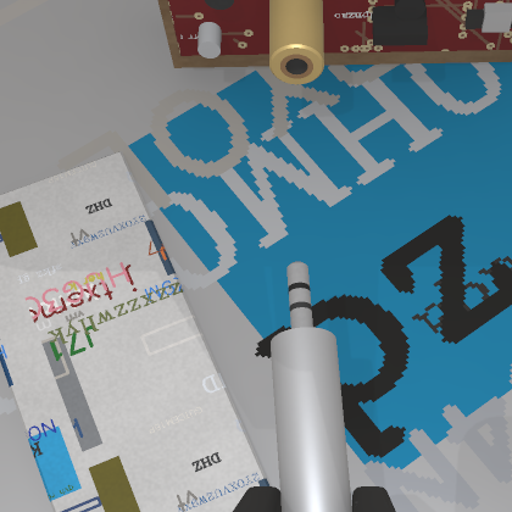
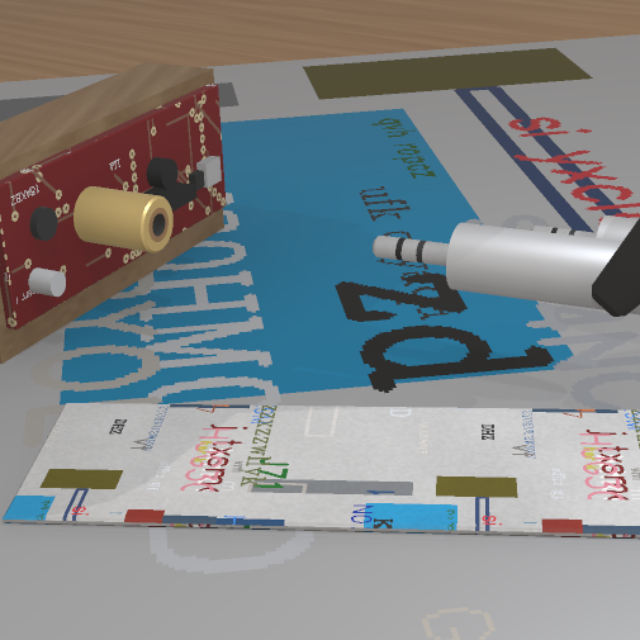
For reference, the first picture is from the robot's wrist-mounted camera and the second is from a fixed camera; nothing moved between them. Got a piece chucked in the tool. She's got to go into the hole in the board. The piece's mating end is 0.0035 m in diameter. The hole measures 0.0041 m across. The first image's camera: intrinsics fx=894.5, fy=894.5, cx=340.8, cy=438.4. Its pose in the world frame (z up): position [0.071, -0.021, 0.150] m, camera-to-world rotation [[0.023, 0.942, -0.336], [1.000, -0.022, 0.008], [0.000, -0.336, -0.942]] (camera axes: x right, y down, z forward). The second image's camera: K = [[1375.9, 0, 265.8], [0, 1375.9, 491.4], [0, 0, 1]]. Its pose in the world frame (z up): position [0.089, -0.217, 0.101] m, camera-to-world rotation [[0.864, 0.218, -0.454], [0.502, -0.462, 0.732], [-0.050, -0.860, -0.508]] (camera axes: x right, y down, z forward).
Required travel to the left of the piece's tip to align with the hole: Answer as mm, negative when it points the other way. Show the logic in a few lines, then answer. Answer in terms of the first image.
Leading end at (297, 265), hole at (296, 66)
Gap along the axis ≈ 42.8 mm
Pushed straight in, it lands at (295, 57)
Its miss has a component of 1.0 px to the left
Scale that way ≈ 5.52 px/mm
Offset = 1.0 / 5.52 = 0.2 mm
Final answer: -0.2
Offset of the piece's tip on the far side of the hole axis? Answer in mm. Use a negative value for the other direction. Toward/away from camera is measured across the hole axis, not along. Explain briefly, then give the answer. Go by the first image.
The first image: leading end at (297, 265), hole at (296, 66)
The second image: leading end at (375, 245), hole at (158, 224)
Let g be the gap along the axis, d the offset away from the first image's camera, and s the offset to the right in the first image
s ≈ -0.2 mm
In the first image it looks 30.1 mm out along the axis: 0.74 g + 0.67 d = 30.1
In the second image it looks -2.0 mm across the axis (down is positive): 0.93 d - 0.36 s = -2.0
Solving: g = 42.7 mm, d = -2.2 mm
Final answer: -2.2
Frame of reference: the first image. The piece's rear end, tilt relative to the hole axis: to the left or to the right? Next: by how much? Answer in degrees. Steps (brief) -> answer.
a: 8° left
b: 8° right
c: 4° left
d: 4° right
Leading end at (297, 265)
30 mm back along its center line: (311, 436)
If it were straight, that would be at (298, 437)
The difference has a component of 12.6 px to the right
At about 6.54 px/mm, that's 12.6 / 6.54 = 1.9 mm
Its rear end leans asin(1.9 / 30) = 4° that way, so its leading end points to the left
Final answer: d
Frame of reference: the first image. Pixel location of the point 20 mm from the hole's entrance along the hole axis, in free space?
(297, 158)
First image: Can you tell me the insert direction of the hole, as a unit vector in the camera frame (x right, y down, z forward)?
[-0.02, -0.94, 0.34]
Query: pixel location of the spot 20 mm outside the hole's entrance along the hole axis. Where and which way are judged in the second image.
(255, 240)
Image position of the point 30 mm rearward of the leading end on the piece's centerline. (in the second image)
(556, 268)
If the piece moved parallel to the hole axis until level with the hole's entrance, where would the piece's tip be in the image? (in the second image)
(157, 212)
